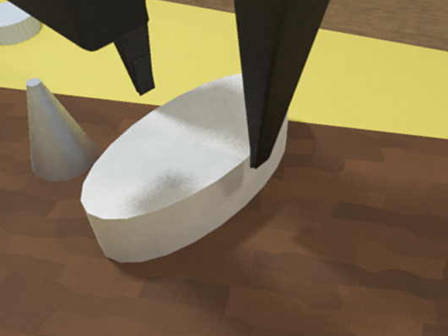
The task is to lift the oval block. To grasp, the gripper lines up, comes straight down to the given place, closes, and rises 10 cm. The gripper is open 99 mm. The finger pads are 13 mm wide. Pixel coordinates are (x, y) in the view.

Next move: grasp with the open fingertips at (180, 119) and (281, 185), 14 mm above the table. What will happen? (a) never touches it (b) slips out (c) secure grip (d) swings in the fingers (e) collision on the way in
c
